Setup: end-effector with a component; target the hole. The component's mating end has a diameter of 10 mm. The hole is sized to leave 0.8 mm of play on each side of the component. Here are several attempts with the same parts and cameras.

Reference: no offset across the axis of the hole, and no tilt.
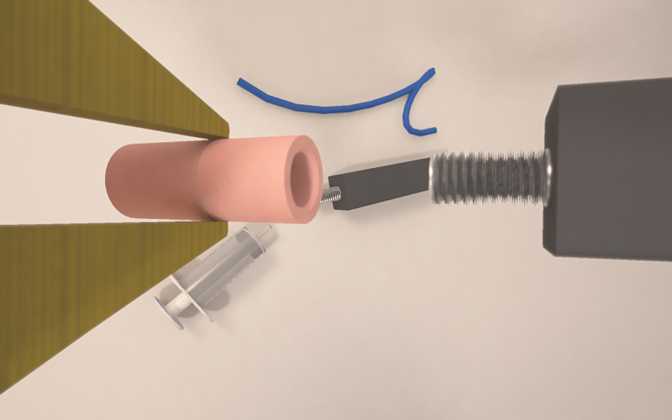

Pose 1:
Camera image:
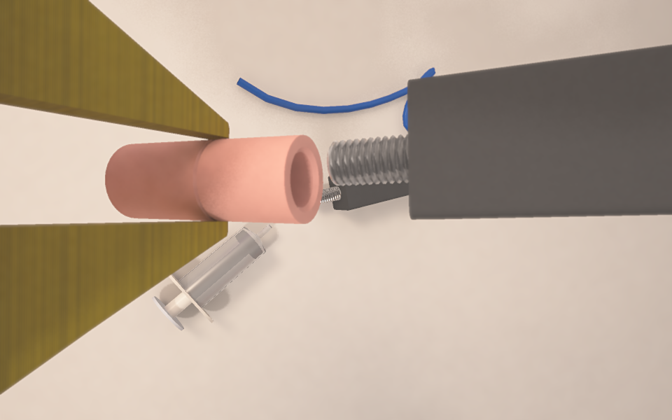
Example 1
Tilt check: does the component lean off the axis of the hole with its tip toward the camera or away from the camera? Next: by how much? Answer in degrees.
Away, 2.2°
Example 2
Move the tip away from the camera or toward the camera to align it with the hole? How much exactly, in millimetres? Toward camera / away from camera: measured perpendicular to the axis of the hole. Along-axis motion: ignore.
Toward, 7 mm
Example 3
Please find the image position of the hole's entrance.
[305, 179]

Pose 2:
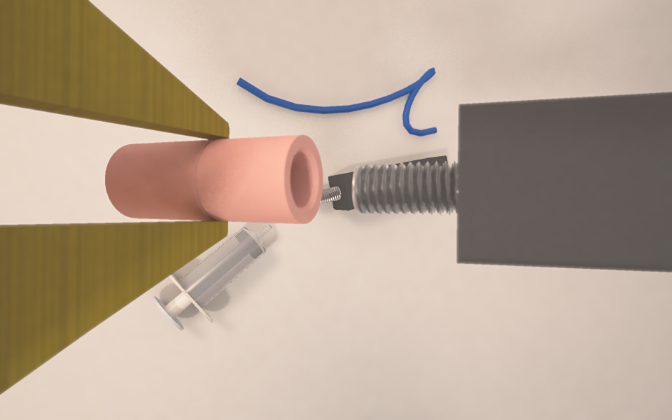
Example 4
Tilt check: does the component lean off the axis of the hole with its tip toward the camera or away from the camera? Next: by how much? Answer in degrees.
Toward, 2.2°
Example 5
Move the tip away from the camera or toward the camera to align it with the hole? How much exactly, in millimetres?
Away, 1 mm
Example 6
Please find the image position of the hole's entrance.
[305, 179]

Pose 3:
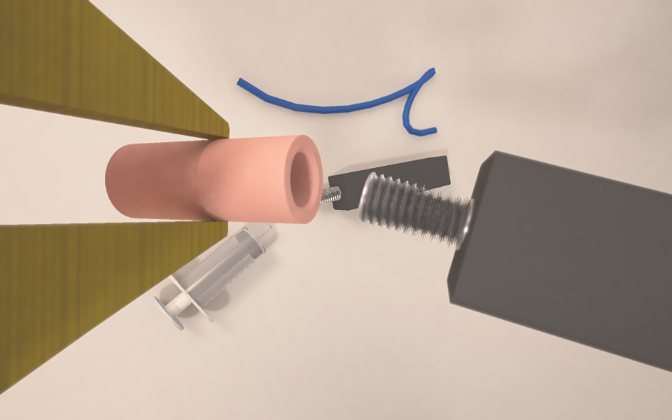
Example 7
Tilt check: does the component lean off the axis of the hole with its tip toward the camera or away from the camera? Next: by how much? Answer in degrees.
Toward, 7.8°
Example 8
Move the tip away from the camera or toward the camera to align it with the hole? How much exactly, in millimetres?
Away, 3 mm
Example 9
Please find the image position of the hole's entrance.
[305, 179]

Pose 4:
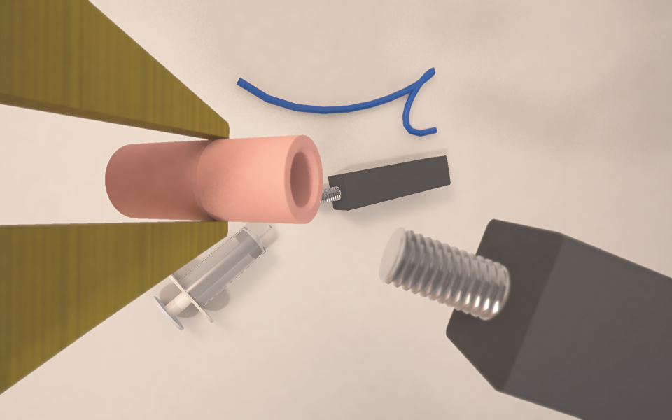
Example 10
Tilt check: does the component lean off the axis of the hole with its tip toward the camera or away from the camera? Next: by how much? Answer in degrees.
Toward, 27.7°
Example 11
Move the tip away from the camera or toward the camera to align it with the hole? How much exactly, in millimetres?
Away, 11 mm
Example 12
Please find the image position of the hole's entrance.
[305, 179]
